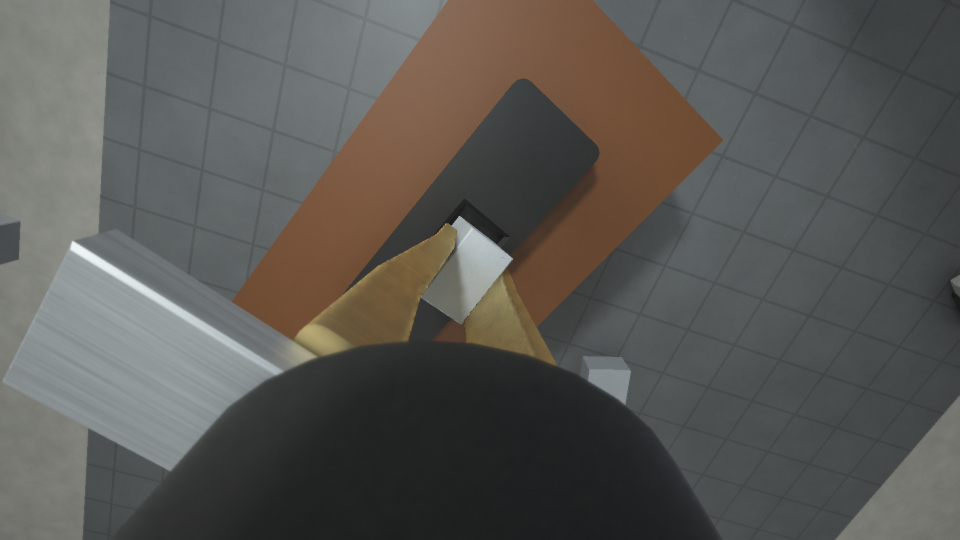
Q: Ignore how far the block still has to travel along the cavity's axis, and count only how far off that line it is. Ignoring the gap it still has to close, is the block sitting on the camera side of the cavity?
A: Yes

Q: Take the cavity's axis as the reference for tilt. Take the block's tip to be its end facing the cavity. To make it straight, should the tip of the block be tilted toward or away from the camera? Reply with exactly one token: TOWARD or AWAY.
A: TOWARD

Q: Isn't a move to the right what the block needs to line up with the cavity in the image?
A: Yes

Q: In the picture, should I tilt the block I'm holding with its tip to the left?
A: No

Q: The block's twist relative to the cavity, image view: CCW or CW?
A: CCW

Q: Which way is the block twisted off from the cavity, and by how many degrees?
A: Counterclockwise, 2°
